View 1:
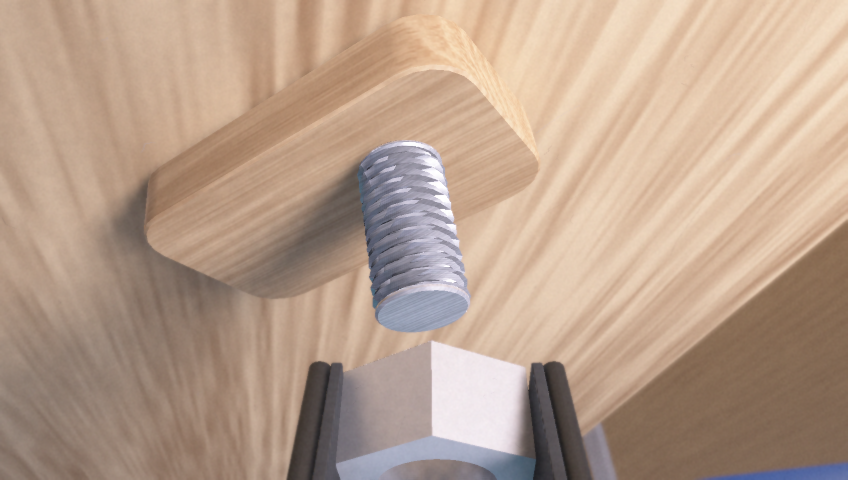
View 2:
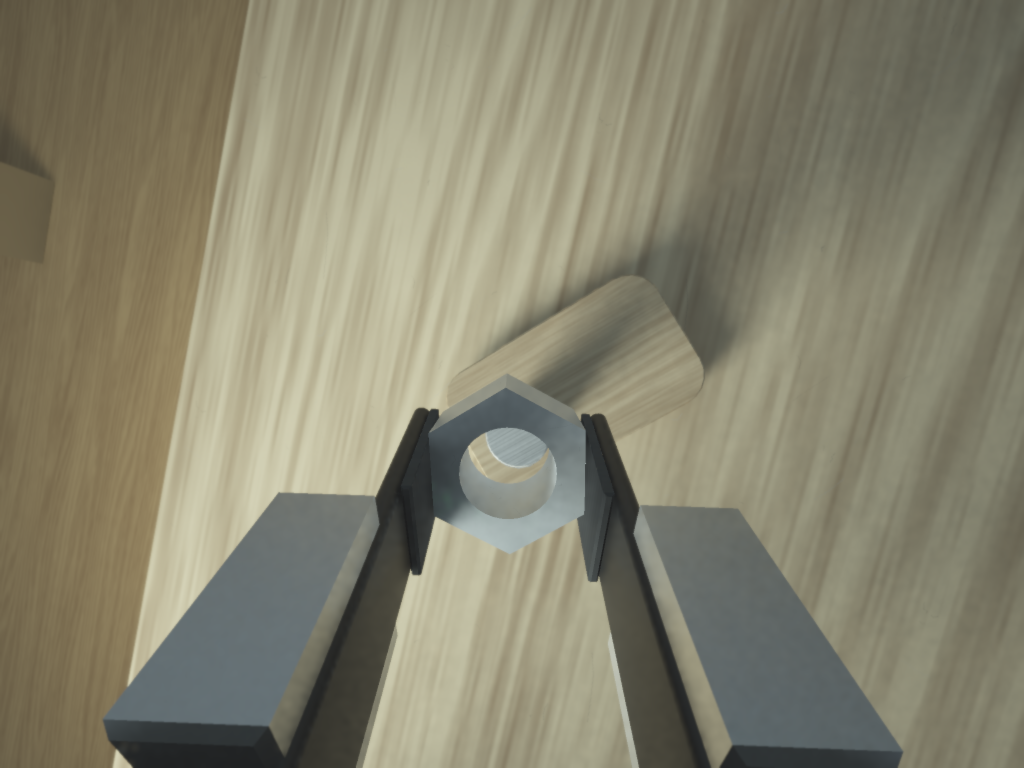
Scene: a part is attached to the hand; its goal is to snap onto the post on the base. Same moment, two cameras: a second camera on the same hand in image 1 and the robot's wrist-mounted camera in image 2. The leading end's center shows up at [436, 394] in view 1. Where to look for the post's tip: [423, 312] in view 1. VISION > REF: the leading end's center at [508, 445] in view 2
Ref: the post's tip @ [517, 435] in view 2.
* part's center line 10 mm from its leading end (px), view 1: [436, 445]
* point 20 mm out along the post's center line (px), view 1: [438, 409]
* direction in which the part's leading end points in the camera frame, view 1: [0.00, -0.75, 0.67]
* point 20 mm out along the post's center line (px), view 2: [507, 448]
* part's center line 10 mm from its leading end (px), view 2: [508, 461]
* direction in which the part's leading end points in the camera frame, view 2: [0.01, -0.19, 0.98]
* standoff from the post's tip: 17.1 mm
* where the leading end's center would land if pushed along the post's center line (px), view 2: [517, 435]
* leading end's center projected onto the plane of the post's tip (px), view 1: [423, 312]

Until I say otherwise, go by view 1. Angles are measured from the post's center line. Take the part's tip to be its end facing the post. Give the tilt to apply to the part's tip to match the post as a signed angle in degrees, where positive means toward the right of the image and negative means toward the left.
-7°

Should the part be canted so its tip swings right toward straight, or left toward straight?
Left

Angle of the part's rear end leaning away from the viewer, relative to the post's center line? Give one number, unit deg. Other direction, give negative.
-10

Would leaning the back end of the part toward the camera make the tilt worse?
Yes

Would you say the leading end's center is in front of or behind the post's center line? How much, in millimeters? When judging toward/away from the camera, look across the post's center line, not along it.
0.2 mm behind
